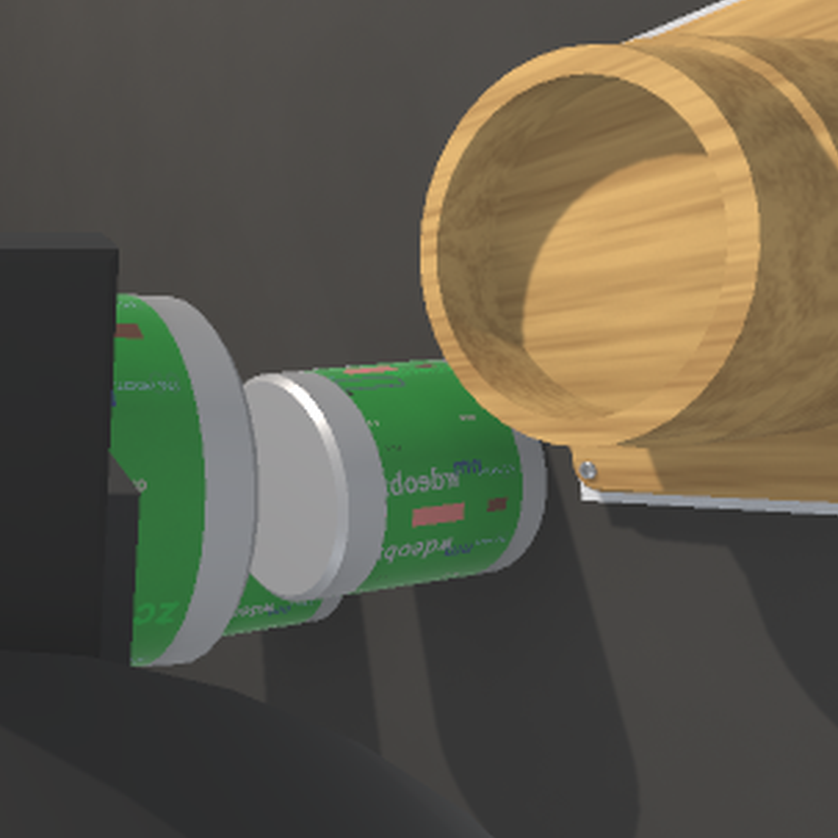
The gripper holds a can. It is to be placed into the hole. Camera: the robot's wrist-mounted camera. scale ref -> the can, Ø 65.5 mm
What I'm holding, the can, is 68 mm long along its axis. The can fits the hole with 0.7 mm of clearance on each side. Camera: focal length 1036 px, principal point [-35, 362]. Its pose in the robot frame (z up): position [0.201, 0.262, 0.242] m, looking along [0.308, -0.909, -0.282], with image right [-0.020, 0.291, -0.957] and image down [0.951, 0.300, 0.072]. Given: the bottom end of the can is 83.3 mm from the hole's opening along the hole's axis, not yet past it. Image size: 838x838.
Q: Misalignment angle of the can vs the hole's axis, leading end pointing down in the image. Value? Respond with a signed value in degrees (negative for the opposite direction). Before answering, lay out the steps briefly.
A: Leading end at [168, 476]
10 mm back along its center line: [117, 477]
If it were straight, that would be at [118, 482]
The difference has a component of 4.9 px up in the image
At about 5.58 px/mm, that's 4.9 / 5.58 = 0.9 mm
Its tail end leans asin(0.9 / 10) = 5° that way, so its leading end points down in the image
So: 5

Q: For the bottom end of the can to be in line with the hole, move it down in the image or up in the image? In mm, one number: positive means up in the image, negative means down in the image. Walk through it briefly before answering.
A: Leading end at [168, 476], hole at [559, 250]
Gap along the axis ≈ 83.3 mm
Pushed straight in, it lands at [534, 434]
Its miss has a component of 181.8 px down in the image
Scale that way ≈ 4.99 px/mm
Offset = 181.8 / 4.99 = 36.4 mm
So: 36.4

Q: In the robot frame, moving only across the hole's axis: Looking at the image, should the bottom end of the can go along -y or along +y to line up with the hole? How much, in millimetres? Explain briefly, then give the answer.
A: Move down in the image ≈ -36.5 mm, along [0.94, 0.35, 0.00]
Move farther from the camera ≈ -10.4 mm, along [0.35, -0.94, 0.00]
y: -36.5 × 0.35 + -10.4 × -0.94 = -3.0 mm
So: -y, 3.0 mm

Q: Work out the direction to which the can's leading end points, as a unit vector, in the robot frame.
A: [0.08, 0.05, -1.00]

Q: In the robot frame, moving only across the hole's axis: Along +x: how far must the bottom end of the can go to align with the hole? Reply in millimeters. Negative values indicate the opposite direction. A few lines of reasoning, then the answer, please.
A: Move down in the image ≈ -36.5 mm, along [0.94, 0.35, 0.00]
Move farther from the camera ≈ -10.4 mm, along [0.35, -0.94, 0.00]
x: -36.5 × 0.94 + -10.4 × 0.35 = -37.9 mm
So: -37.9

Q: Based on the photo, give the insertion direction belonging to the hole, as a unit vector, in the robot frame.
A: [0.00, 0.00, -1.00]

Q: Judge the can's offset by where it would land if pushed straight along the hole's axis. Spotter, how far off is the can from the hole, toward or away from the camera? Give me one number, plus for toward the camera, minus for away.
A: -10.4 mm

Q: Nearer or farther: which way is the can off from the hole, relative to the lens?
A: Farther

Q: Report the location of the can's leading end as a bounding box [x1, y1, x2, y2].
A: [102, 308, 258, 650]

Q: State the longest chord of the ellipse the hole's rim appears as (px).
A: 347 px

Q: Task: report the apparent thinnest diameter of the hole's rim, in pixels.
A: 289 px

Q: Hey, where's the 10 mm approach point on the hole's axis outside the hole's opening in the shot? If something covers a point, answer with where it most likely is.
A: [518, 252]

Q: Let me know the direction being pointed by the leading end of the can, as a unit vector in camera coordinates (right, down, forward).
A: [0.96, 0.02, 0.26]
